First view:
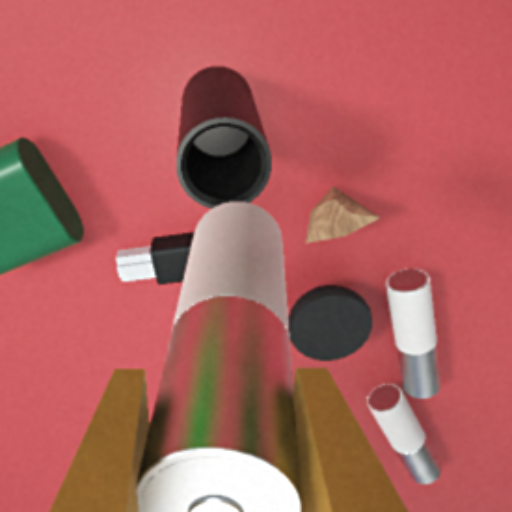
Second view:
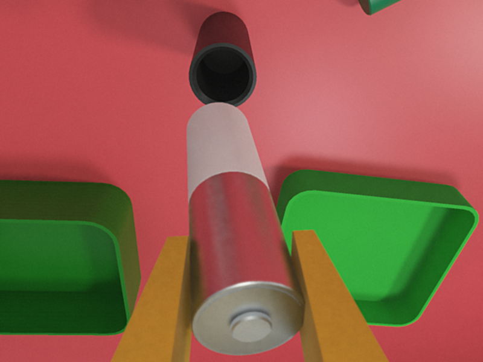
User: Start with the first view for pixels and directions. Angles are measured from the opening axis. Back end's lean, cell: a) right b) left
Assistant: b
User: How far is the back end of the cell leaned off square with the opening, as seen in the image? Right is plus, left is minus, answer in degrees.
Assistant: -5°
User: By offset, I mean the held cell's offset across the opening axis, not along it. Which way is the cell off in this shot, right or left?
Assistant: It's off to the right.
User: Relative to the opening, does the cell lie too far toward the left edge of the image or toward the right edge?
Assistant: It lies too far toward the right edge.
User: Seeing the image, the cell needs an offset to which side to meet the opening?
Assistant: The left
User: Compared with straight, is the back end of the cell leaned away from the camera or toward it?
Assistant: Toward the camera
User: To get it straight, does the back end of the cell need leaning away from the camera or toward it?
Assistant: Away from the camera
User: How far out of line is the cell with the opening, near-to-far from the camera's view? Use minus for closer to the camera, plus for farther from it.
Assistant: -0.6 mm
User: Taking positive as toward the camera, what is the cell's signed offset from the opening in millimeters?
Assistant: +0.6 mm
